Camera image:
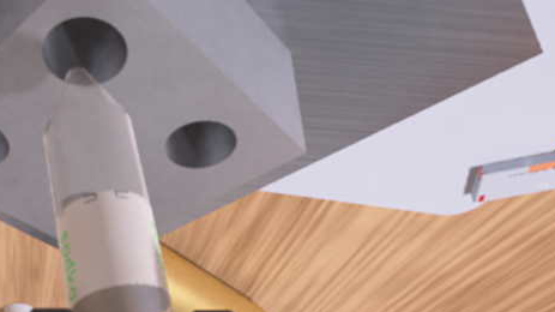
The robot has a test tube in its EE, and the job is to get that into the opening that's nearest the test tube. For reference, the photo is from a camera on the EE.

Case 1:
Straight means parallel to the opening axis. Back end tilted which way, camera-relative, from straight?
Toward the camera.
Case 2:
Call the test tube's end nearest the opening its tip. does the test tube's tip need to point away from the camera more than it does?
no
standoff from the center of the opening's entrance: 0.7 cm
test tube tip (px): (76, 75)
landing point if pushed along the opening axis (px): (77, 53)
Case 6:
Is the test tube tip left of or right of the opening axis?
left
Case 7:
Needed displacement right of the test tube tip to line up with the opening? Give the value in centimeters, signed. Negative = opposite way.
0.2
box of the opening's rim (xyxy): [42, 17, 127, 85]
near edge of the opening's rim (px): (86, 16)
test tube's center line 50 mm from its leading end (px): (112, 267)
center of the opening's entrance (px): (84, 53)
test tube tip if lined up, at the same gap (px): (84, 76)
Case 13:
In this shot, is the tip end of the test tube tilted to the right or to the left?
It's tilted to the left.
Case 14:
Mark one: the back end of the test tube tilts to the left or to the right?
right
